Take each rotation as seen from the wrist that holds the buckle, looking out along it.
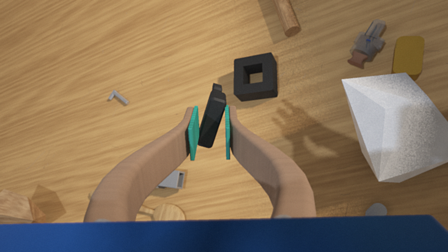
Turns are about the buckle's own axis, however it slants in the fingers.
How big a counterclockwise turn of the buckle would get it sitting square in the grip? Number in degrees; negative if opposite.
19
